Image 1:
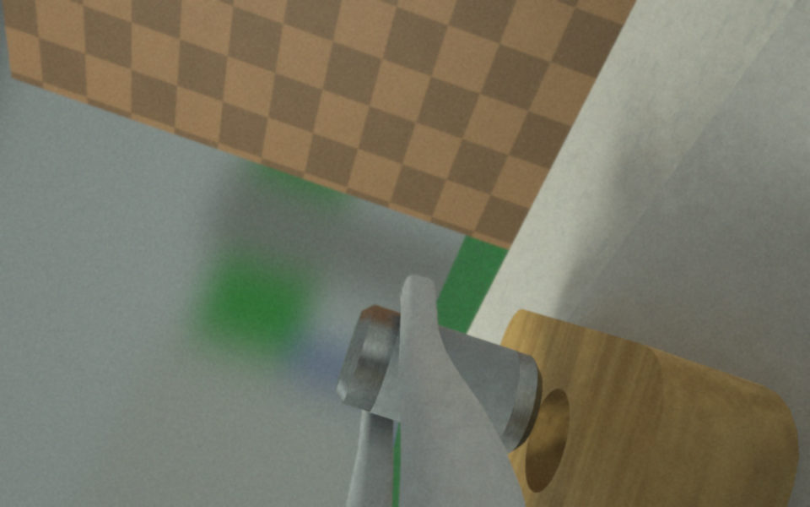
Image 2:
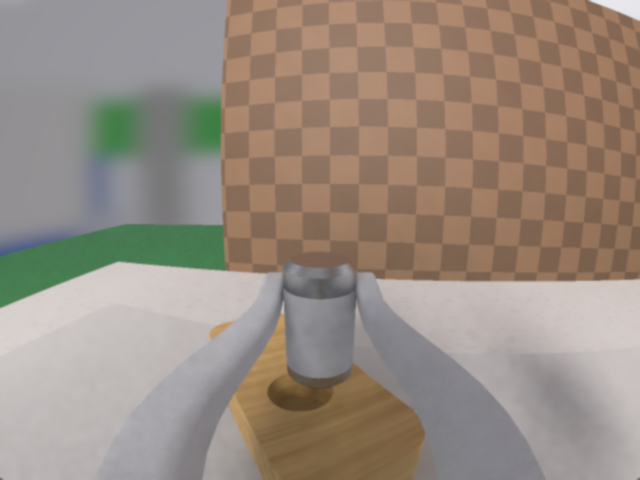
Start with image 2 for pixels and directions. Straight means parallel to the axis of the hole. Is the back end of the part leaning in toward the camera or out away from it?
toward
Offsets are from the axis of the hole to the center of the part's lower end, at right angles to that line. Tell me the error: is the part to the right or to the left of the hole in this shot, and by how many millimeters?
To the right, 6.3 millimeters
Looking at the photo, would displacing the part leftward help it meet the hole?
Yes
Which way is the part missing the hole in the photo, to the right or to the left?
It's missing it to the right.
